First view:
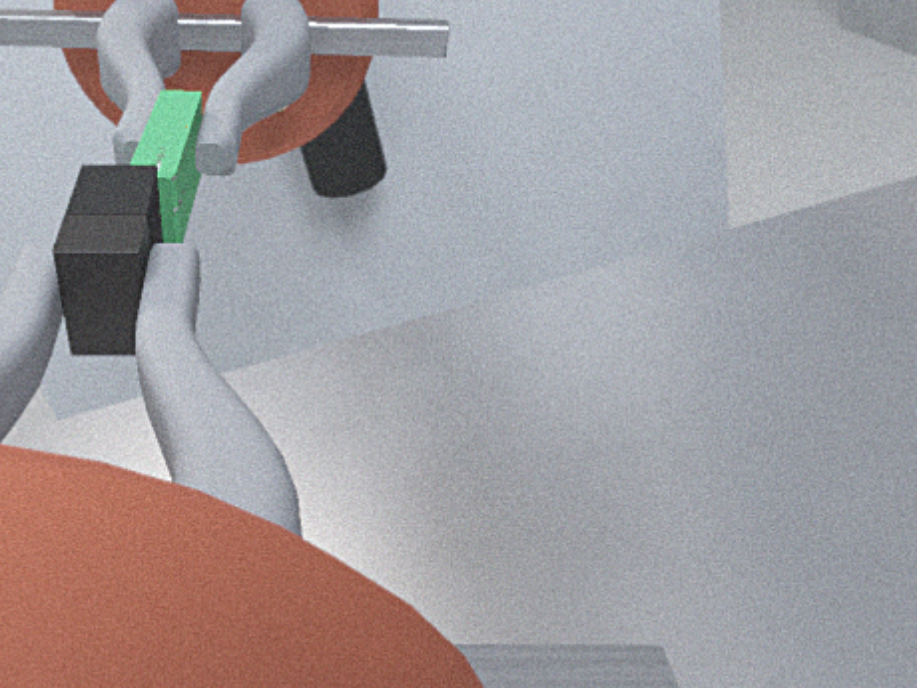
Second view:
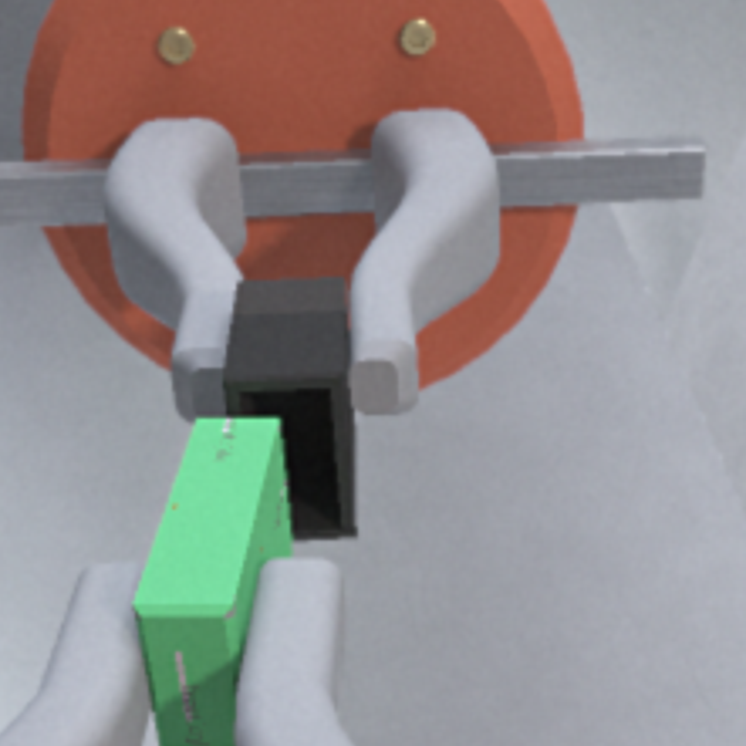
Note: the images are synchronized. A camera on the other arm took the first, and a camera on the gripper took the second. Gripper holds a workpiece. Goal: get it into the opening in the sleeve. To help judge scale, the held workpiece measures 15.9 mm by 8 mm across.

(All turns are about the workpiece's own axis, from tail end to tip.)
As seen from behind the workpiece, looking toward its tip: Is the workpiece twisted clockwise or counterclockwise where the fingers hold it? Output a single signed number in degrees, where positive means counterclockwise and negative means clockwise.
0
